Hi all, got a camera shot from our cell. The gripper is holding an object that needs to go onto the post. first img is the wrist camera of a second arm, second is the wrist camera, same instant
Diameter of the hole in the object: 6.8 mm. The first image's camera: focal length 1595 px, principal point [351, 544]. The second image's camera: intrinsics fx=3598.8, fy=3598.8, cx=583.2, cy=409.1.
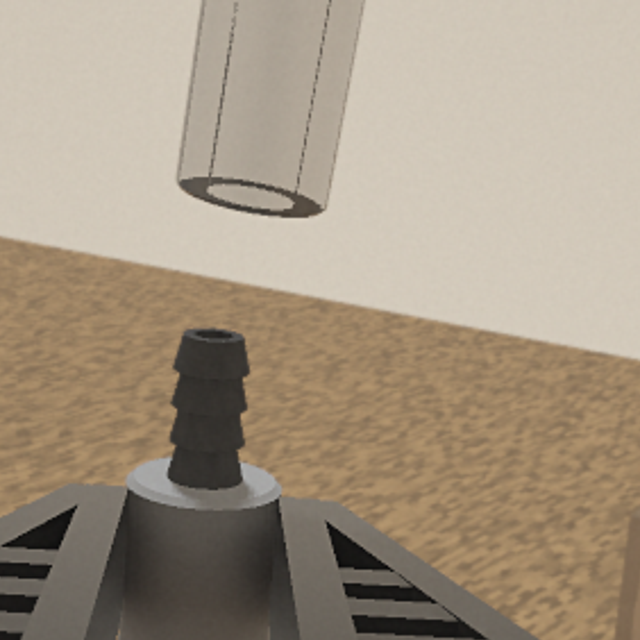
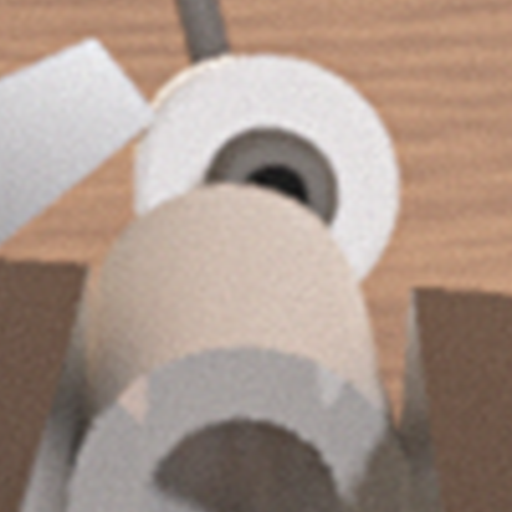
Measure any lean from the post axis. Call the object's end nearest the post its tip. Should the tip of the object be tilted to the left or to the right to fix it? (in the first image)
The tip should be tilted to the right.
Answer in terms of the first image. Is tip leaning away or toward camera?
away
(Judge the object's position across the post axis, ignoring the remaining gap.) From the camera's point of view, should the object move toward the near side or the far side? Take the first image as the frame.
Toward the far side.
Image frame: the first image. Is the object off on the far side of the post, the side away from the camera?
No
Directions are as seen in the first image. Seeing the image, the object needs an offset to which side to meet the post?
The left
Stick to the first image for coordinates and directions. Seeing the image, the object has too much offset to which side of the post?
The right
